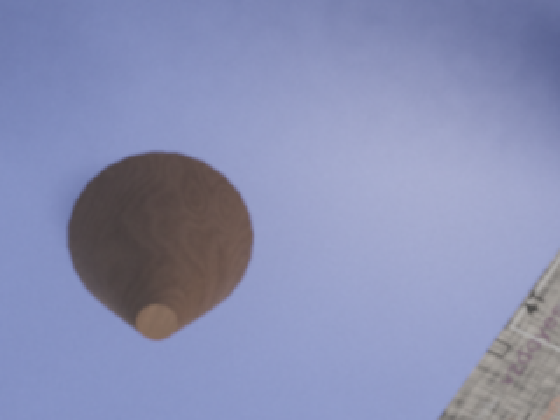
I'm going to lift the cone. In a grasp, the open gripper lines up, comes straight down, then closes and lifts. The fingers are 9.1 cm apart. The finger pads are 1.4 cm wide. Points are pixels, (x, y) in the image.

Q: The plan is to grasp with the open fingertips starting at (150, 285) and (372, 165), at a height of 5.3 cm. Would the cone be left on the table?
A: Yes
